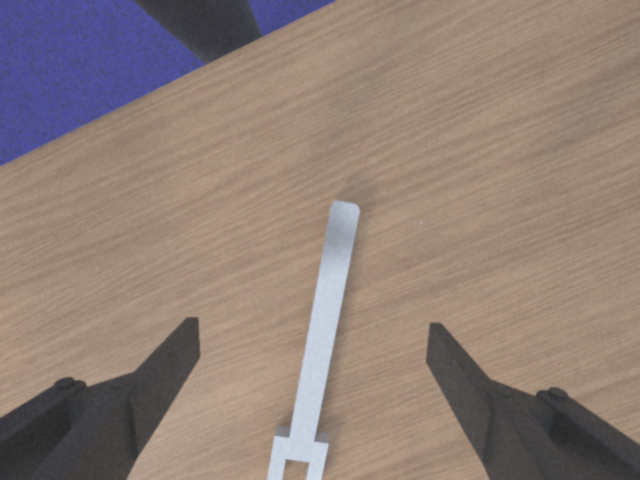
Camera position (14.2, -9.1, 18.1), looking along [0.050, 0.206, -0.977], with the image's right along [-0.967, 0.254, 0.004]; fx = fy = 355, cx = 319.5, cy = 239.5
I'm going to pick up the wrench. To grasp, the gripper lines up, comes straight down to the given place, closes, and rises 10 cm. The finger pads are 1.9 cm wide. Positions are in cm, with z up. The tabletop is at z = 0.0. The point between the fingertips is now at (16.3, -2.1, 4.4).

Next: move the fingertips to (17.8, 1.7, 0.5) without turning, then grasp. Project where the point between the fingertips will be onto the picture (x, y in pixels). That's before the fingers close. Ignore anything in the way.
(306, 372)

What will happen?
It's held firmly, and lifts cleanly.
